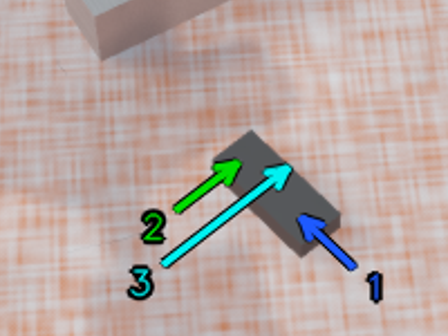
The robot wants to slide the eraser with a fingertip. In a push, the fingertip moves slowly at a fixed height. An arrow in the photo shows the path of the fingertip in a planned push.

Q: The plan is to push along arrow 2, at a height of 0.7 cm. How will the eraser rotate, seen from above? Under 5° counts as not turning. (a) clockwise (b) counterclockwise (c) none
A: a
